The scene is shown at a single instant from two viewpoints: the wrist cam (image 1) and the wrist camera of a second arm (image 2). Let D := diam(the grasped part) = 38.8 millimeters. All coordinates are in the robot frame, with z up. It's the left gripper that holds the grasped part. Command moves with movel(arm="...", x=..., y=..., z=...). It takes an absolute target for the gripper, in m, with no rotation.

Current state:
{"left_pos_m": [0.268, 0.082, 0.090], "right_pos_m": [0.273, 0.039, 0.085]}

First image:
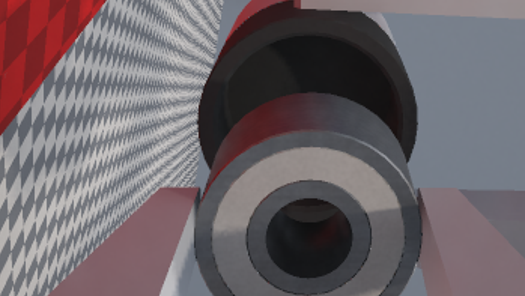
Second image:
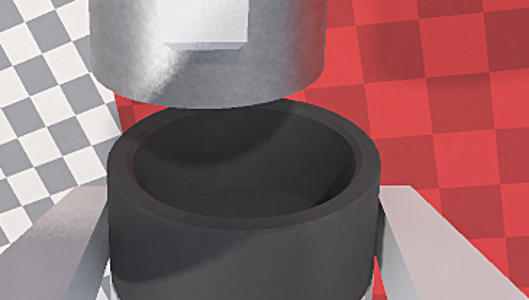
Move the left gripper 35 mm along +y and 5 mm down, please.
movel(arm="left", x=0.268, y=0.117, z=0.085)
